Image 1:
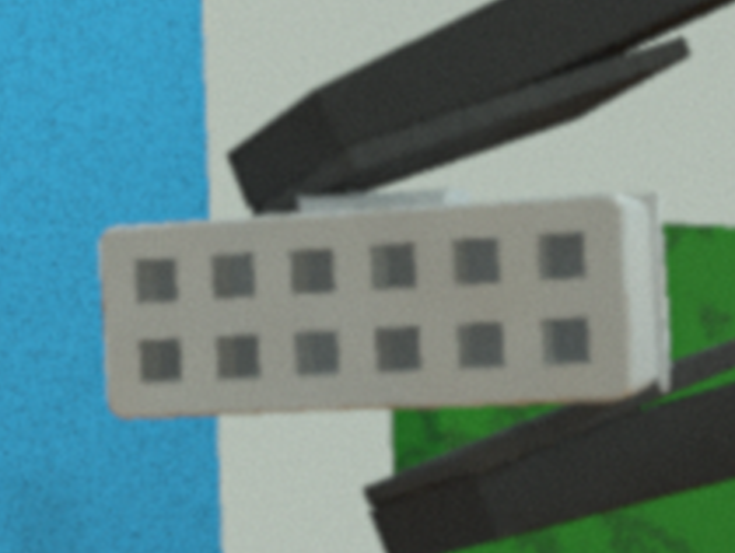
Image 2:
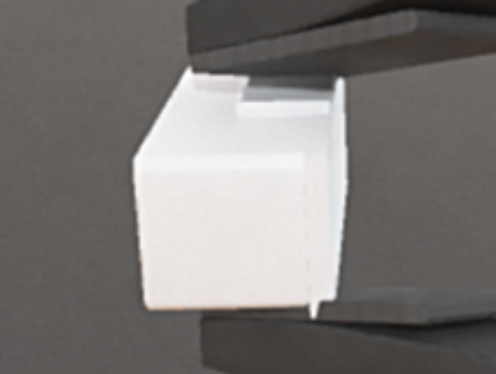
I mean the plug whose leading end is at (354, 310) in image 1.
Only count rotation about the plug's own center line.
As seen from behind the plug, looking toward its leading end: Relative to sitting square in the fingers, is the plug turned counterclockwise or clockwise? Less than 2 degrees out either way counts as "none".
Counterclockwise

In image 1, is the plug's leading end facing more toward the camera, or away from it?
Toward

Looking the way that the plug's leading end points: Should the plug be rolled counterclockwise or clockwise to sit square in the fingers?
Clockwise

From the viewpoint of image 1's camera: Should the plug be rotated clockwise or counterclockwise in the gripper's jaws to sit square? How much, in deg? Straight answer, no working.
Counterclockwise, 19 degrees

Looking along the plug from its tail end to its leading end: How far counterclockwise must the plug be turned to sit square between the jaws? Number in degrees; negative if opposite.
-19
